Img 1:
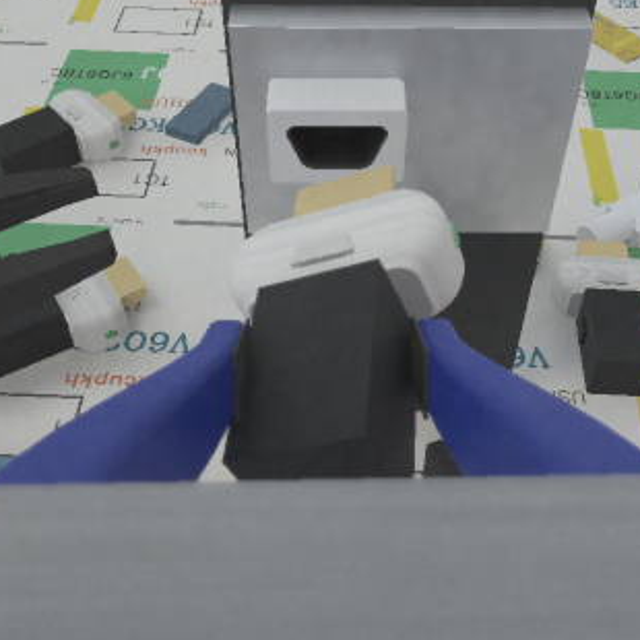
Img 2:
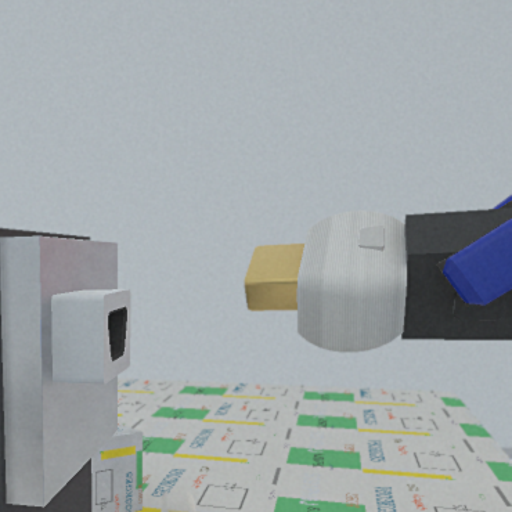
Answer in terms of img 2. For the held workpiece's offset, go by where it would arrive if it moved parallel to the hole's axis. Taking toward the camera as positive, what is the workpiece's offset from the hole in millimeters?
-2.5 mm
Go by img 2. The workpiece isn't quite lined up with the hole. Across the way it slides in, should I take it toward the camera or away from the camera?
toward
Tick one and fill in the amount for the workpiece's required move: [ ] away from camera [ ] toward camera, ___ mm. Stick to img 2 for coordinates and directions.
Toward camera, 2.5 mm
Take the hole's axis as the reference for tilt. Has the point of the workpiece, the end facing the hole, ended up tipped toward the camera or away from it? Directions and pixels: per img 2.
Away from it
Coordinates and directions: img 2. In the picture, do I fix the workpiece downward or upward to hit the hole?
Fix it downward in the picture.
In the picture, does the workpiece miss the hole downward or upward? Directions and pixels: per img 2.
It misses upward in the picture.
